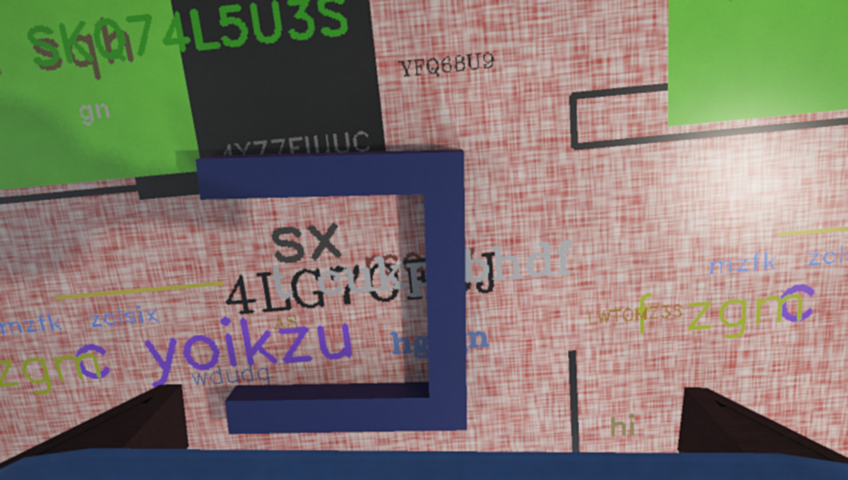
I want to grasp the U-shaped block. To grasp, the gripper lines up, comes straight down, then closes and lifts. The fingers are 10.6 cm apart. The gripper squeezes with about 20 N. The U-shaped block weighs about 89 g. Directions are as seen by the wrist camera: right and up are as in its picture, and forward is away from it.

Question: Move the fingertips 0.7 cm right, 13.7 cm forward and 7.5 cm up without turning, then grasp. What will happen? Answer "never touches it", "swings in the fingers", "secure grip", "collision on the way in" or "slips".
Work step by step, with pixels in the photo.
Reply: Open fingertips: [327, 159] and [560, 159]
Their height above the table: 0.6 cm
Way in: a finger hits the U-shaped block at [313, 177].
Answer: collision on the way in

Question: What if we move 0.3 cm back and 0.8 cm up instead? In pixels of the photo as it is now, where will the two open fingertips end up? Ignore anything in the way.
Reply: [178, 382] and [688, 385]

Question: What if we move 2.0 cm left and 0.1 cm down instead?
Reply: [91, 422] and [585, 425]
